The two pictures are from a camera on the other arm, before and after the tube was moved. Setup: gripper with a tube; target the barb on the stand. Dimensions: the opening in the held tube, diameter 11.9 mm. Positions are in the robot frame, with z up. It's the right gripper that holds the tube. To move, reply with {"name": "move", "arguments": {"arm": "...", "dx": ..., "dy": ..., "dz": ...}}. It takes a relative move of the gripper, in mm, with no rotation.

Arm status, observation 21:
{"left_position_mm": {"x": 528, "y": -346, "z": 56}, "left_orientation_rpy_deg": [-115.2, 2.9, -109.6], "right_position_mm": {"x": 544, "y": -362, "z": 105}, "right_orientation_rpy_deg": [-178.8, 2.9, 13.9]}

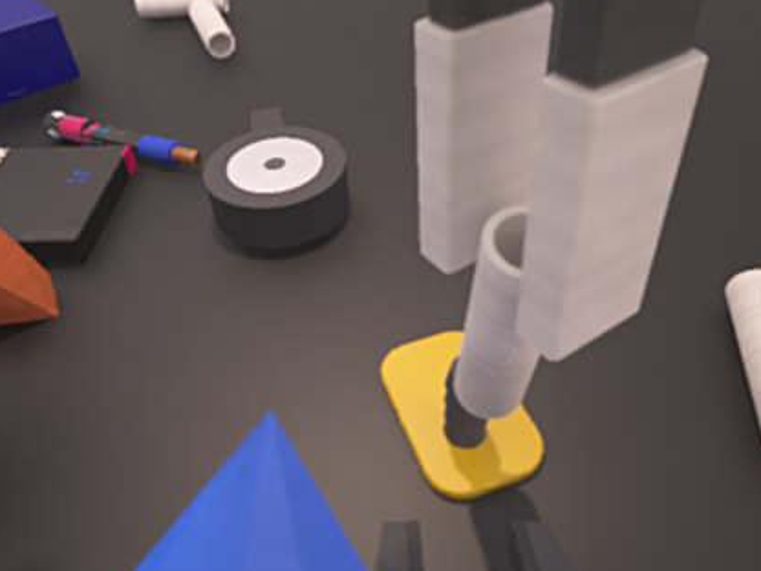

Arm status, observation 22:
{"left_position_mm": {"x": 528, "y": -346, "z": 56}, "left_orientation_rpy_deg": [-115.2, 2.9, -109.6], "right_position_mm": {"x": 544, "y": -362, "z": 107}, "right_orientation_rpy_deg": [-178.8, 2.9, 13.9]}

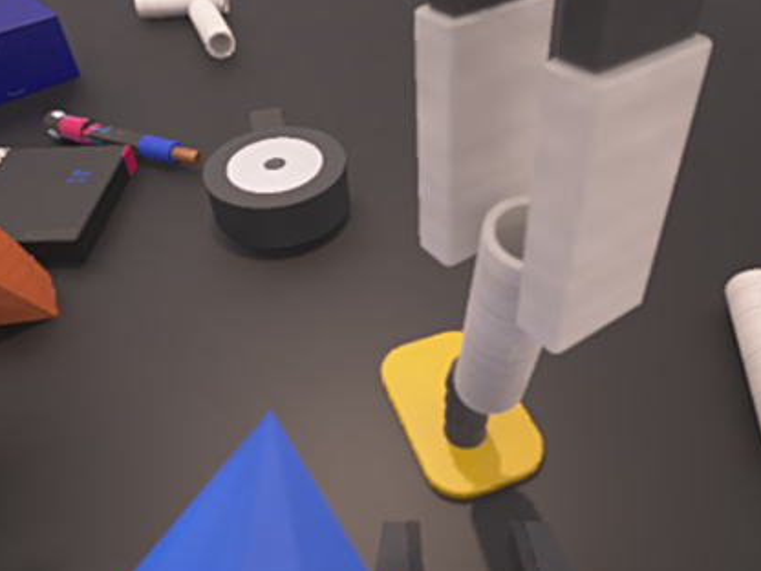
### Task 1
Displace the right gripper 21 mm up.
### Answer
{"name": "move", "arguments": {"arm": "right", "dx": 0, "dy": 0, "dz": 21}}

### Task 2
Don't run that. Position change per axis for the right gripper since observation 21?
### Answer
{"x": 0, "y": 0, "z": 2}
